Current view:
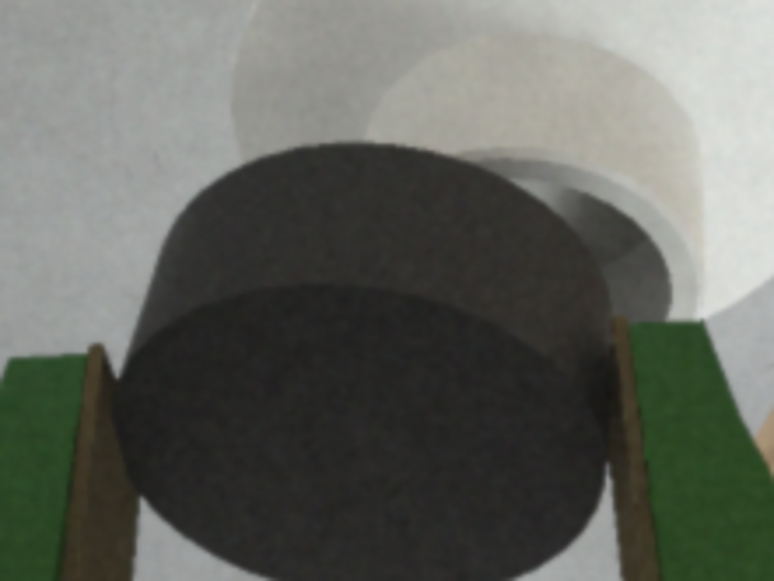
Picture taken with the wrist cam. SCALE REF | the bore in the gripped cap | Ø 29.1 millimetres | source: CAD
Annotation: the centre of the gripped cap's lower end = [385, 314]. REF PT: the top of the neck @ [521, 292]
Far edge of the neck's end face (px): [501, 405]
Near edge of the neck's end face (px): [545, 160]
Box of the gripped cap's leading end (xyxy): [159, 139, 612, 457]
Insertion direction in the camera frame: [0.06, -0.69, 0.72]
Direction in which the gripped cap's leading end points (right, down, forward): [0.06, -0.69, 0.72]
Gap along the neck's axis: 6 mm
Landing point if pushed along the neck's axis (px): [395, 257]
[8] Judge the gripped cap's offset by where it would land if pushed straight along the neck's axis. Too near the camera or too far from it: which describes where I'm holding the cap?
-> Too near the camera.
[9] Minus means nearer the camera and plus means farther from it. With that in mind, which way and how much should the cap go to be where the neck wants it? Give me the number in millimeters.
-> +2 mm
